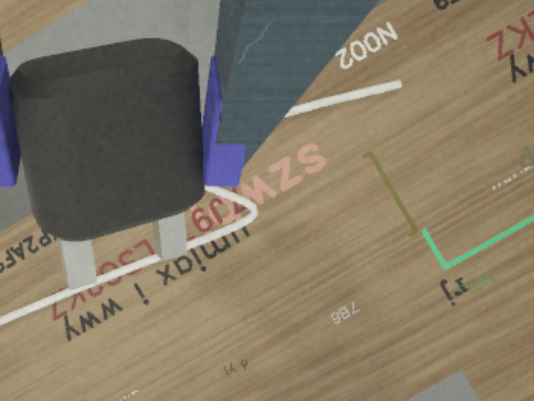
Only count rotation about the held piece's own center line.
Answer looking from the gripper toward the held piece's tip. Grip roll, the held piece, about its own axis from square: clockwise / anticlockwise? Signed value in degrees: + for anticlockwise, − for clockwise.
21.3

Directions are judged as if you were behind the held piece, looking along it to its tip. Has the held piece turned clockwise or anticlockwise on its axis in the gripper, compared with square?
Anticlockwise
